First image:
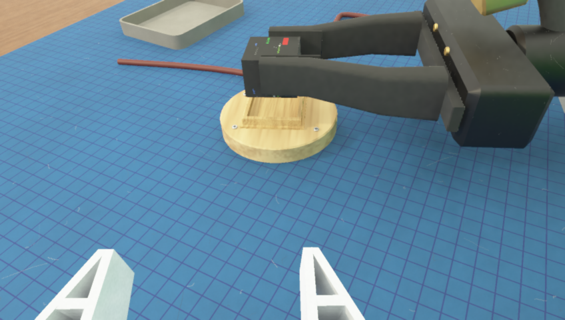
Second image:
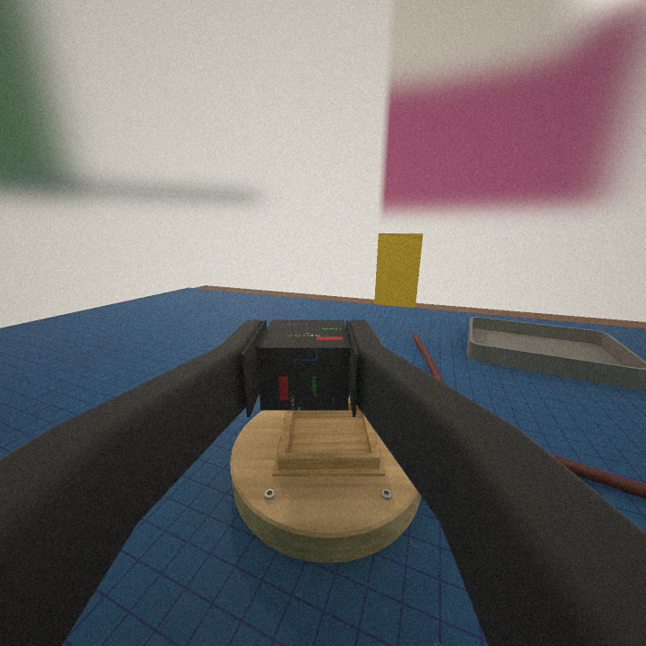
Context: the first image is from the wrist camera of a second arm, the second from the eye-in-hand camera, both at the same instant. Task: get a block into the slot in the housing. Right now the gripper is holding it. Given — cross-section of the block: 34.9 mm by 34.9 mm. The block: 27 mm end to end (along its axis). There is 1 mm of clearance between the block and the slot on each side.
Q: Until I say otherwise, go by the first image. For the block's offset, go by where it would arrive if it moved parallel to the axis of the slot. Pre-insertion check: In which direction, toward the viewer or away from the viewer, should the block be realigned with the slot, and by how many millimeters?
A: Away from the viewer, 10.0 mm
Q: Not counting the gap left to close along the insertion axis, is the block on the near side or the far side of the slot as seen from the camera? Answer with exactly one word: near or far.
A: near
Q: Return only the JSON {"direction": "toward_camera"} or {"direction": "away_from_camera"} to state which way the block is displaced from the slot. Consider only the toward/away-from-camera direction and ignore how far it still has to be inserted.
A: {"direction": "toward_camera"}
